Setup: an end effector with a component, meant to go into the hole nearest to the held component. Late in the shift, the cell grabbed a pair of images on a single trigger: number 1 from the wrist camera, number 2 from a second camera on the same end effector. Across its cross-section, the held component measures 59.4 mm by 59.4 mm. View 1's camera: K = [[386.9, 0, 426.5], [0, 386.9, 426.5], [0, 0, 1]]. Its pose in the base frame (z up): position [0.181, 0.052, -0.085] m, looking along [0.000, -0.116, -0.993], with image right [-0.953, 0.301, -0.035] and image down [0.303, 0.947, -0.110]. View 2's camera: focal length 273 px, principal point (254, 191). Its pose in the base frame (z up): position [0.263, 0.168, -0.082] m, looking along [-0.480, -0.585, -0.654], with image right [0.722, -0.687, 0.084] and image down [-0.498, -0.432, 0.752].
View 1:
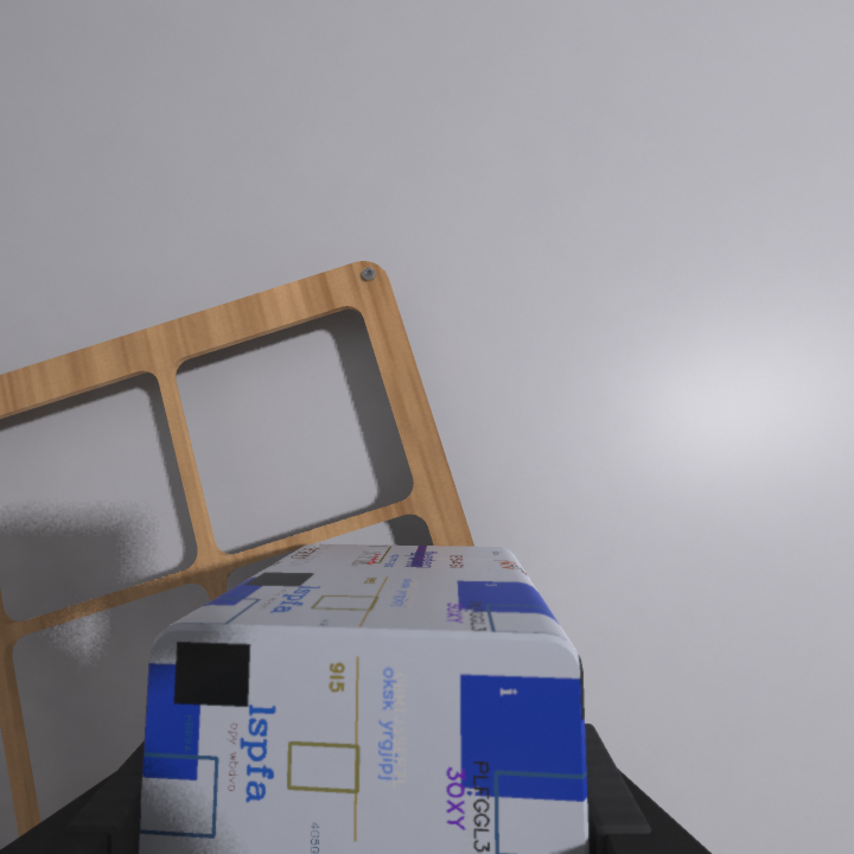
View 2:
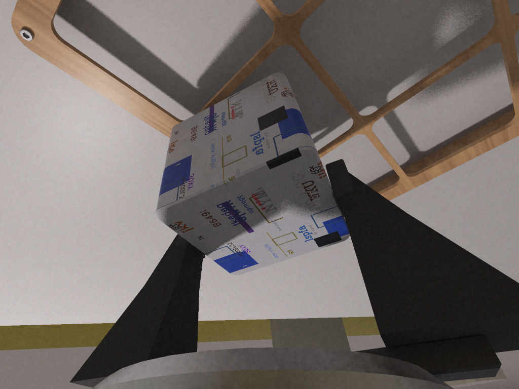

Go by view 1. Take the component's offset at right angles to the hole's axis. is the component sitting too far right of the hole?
yes
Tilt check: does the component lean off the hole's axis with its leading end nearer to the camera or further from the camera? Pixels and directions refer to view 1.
nearer
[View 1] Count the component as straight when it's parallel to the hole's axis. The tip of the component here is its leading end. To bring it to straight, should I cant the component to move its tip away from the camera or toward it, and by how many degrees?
Tip away from the camera, 2°
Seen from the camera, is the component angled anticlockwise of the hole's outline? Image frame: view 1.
No
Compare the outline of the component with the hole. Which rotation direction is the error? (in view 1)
Clockwise
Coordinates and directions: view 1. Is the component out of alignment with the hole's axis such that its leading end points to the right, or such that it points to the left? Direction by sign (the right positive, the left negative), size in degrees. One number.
1
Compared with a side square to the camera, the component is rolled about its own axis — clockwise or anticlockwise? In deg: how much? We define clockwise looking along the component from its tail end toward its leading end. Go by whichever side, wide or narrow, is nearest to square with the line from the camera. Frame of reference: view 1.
14° anticlockwise
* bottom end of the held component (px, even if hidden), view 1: (403, 660)
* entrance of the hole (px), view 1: (349, 650)
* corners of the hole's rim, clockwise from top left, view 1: (217, 574), (422, 509), (491, 732), (272, 801)
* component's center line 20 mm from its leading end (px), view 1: (392, 710)
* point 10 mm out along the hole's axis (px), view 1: (340, 669)
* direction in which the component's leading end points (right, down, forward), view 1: [0.06, 0.08, 0.99]
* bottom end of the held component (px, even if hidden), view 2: (251, 146)
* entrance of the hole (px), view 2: (277, 129)
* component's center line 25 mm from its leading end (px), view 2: (256, 179)
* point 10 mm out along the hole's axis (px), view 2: (280, 141)
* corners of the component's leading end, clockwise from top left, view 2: (169, 128), (281, 70), (320, 161), (230, 198)
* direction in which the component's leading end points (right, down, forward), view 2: [-0.10, -0.73, 0.68]
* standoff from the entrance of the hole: 0.0049 m
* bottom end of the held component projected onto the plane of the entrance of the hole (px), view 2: (250, 140)
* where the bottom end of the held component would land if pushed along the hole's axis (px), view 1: (405, 652)
